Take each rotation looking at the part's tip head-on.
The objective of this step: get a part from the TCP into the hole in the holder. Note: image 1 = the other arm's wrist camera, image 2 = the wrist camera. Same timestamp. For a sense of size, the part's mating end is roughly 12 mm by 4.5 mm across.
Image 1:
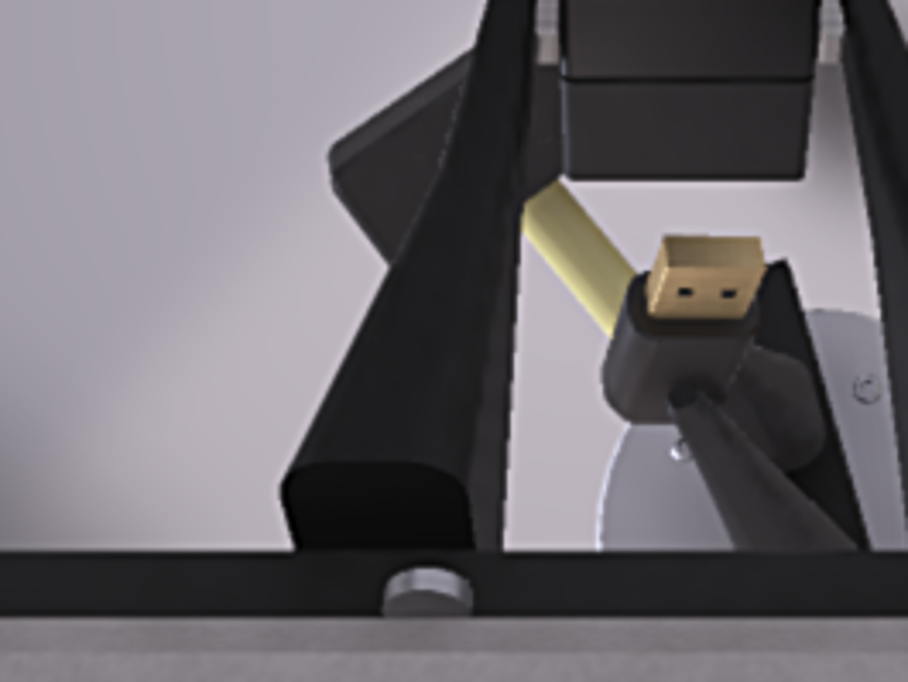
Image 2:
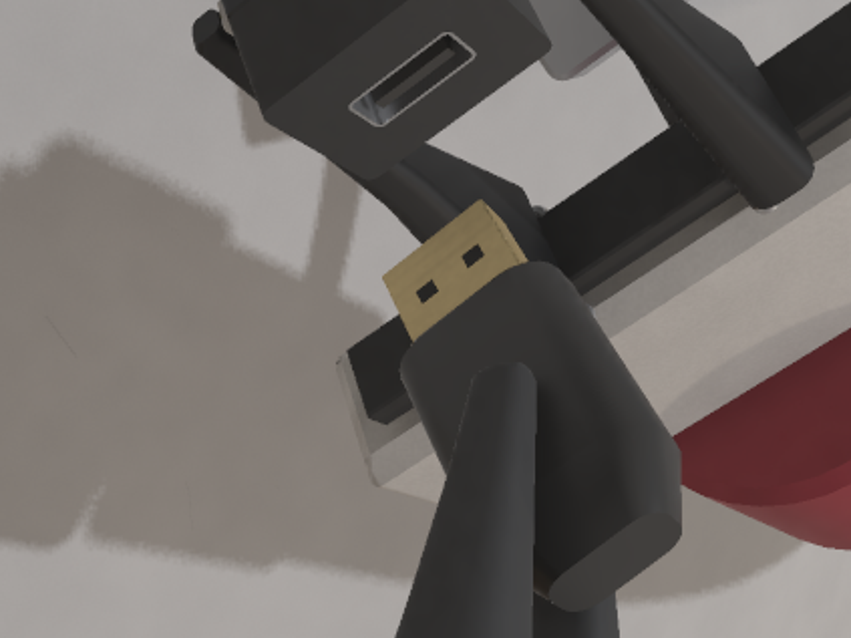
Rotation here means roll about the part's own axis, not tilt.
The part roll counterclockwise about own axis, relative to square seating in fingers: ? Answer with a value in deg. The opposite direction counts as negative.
-5
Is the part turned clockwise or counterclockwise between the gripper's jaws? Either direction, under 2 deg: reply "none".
clockwise
